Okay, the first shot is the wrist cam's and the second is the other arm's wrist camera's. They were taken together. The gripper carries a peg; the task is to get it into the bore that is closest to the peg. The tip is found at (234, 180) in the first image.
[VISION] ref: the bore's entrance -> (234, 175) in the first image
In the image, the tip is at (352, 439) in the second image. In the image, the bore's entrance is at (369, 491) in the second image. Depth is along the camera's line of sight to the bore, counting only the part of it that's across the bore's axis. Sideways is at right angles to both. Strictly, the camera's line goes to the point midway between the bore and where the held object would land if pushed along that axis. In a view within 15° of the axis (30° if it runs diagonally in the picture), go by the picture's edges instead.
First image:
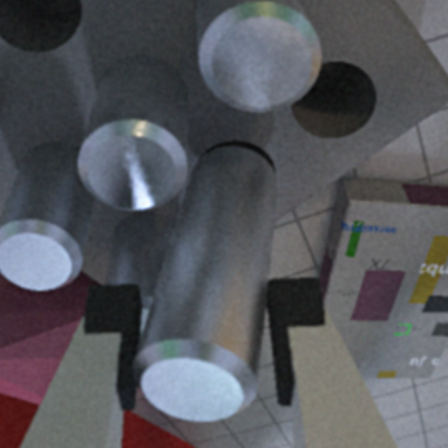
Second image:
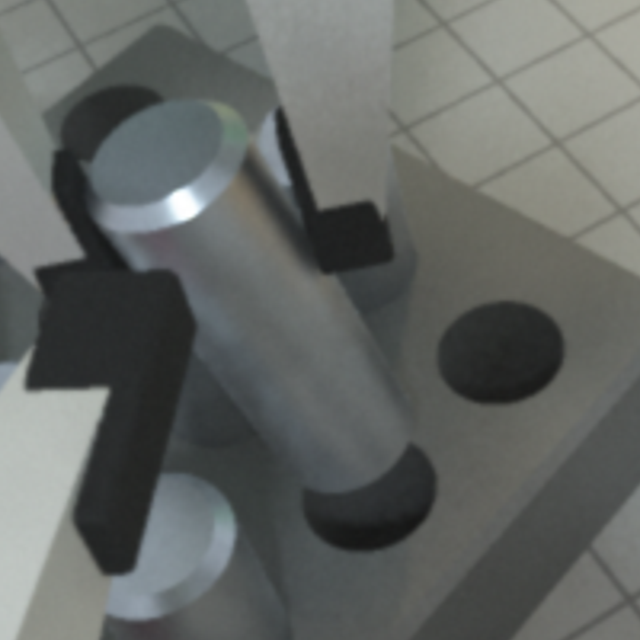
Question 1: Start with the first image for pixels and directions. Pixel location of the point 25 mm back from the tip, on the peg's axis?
(221, 246)

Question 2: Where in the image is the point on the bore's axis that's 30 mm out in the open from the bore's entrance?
(243, 256)

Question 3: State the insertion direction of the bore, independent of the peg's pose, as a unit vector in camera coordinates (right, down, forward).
[0.04, -0.75, 0.67]

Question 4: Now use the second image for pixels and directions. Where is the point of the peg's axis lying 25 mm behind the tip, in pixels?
(284, 339)

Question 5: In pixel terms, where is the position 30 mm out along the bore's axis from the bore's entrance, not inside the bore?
(326, 374)

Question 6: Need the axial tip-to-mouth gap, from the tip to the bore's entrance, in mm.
8.0

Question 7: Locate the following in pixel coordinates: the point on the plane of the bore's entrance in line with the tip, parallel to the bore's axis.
(363, 468)

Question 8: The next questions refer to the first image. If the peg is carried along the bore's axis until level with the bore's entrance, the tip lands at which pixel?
(232, 161)

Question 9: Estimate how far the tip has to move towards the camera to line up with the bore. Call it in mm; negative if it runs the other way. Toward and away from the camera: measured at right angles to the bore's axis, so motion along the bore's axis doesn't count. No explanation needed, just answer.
-4.2

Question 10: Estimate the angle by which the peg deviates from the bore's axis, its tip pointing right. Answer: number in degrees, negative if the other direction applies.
9

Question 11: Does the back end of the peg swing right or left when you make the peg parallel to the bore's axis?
right

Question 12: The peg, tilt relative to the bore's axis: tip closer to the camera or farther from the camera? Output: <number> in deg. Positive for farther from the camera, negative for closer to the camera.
3

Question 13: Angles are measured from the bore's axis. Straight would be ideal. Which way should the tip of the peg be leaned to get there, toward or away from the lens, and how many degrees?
Toward the lens, 3°
